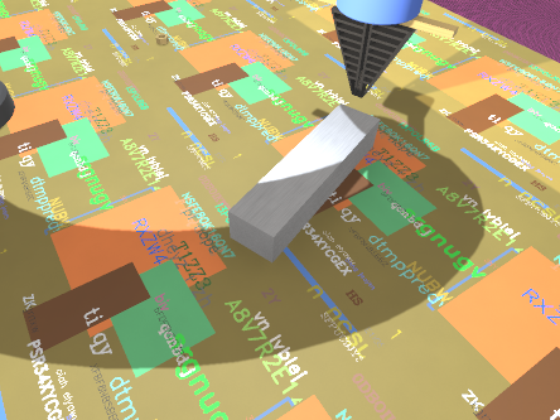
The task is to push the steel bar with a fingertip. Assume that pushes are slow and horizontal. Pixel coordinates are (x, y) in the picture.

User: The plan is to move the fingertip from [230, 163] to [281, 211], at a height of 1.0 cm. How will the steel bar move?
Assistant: It slides, and turns counterclockwise by about 25° (seen from above).
